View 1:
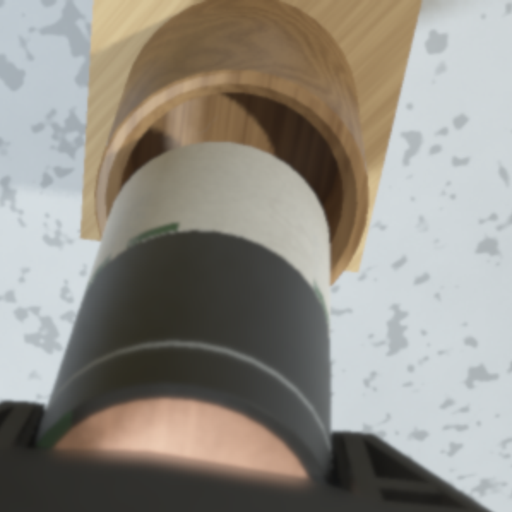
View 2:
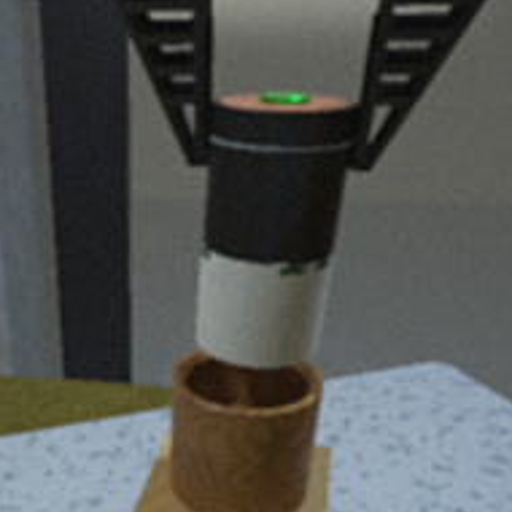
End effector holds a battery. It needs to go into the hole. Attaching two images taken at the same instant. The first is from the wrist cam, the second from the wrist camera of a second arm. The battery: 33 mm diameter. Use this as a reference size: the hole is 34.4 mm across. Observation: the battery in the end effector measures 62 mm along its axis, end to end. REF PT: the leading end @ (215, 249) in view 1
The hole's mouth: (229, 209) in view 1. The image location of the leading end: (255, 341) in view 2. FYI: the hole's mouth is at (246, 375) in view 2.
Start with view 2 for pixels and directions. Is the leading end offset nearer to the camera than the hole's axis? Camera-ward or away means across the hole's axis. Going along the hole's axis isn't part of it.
No

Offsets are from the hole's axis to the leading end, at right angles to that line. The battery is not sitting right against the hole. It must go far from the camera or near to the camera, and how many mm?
Near to the camera, by 1.8 mm.
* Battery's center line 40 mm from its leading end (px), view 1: (192, 402)
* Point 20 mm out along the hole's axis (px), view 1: (223, 271)
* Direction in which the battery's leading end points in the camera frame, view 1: [0.14, -0.63, 0.76]
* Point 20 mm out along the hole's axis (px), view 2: (253, 309)
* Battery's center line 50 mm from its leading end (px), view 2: (278, 151)
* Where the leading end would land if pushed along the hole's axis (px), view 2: (252, 372)
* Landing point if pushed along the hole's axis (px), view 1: (219, 220)
